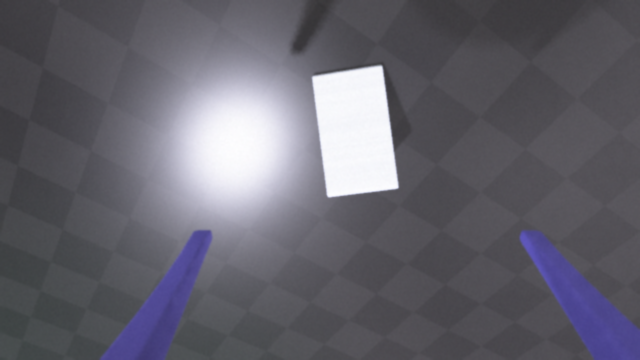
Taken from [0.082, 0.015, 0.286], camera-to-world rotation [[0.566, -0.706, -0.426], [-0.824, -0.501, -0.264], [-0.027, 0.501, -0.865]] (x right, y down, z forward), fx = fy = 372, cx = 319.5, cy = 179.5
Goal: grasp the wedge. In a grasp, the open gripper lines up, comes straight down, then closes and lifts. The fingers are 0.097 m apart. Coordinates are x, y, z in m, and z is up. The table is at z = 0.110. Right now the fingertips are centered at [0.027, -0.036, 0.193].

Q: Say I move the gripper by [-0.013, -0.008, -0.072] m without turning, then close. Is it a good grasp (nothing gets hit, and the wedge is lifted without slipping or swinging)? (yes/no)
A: yes

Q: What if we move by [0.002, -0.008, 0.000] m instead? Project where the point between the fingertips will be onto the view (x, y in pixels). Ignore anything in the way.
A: [388, 241]

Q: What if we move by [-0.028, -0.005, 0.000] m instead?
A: [327, 292]

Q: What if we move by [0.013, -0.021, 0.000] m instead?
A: [441, 239]

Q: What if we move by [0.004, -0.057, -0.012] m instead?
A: [486, 278]

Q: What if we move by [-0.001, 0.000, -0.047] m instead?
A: [354, 166]

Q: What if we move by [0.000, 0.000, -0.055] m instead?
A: [354, 156]

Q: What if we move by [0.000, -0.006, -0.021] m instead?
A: [372, 206]
